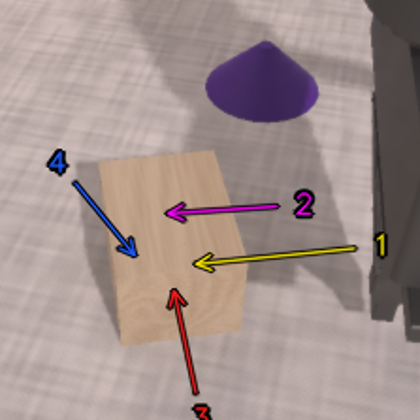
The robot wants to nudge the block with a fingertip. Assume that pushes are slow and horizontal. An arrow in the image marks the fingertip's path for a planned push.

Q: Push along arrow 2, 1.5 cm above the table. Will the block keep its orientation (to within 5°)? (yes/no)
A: no

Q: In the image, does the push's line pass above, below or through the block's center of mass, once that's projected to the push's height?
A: Above it

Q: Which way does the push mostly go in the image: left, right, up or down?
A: left

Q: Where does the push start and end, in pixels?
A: From (277, 206) to (168, 213)
